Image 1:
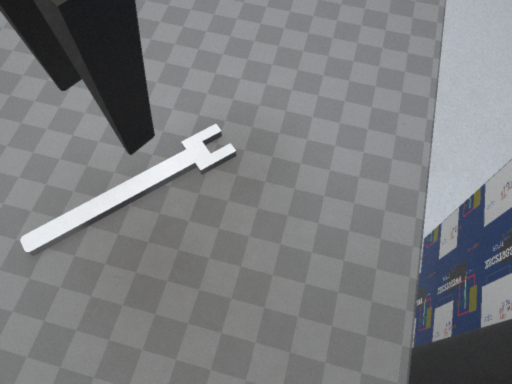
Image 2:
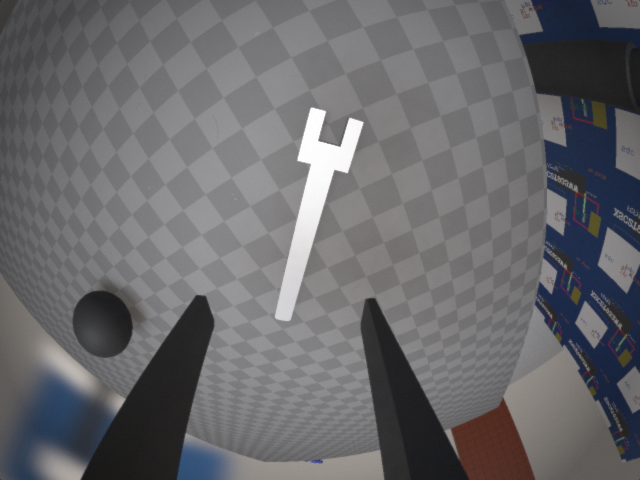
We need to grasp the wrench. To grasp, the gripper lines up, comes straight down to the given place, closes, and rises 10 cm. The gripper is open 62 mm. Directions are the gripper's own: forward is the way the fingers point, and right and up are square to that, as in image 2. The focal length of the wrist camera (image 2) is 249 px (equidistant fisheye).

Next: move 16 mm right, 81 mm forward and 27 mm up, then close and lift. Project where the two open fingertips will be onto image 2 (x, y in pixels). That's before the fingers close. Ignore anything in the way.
[269, 181] and [369, 183]

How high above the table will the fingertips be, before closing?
3 mm

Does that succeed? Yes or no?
Yes

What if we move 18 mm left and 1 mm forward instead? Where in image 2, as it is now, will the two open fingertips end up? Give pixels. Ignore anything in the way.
[175, 303] and [317, 310]

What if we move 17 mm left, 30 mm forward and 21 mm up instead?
[189, 229] and [319, 229]

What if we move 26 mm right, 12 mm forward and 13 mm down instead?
[276, 312] and [405, 309]

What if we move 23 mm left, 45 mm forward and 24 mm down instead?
[208, 281] and [306, 284]
